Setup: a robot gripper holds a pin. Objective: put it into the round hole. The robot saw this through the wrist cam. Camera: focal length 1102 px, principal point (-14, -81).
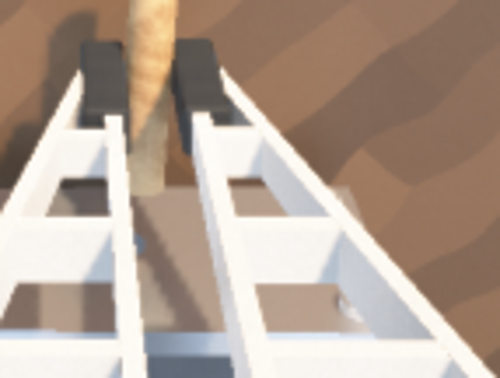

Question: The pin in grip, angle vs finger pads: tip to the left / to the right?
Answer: Left
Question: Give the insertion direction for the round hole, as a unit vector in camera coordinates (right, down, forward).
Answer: [0.05, 0.95, 0.32]
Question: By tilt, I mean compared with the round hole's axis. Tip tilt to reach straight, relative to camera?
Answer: 6° away from the camera.
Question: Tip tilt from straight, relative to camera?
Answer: 6° toward the camera.
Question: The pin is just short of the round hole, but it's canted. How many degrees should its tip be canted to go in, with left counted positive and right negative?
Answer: -4°
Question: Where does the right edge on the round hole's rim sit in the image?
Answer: (145, 244)
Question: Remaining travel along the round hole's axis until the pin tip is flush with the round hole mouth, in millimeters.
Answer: 10 mm
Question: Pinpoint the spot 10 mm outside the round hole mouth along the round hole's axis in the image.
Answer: (121, 190)
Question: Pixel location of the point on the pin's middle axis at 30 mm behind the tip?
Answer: (152, 8)
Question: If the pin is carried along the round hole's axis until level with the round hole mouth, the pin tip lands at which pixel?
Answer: (141, 240)
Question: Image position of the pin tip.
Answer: (140, 185)
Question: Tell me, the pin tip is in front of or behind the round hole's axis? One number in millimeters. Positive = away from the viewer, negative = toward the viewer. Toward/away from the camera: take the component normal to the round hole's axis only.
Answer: 1
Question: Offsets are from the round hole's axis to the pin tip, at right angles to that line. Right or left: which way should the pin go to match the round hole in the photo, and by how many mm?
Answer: Left, 3 mm
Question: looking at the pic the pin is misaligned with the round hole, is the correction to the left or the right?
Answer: to the left
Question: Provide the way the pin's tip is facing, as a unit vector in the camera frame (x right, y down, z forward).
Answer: [-0.03, 0.97, 0.24]
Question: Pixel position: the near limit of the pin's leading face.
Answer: (141, 196)
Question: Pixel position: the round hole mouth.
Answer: (122, 243)
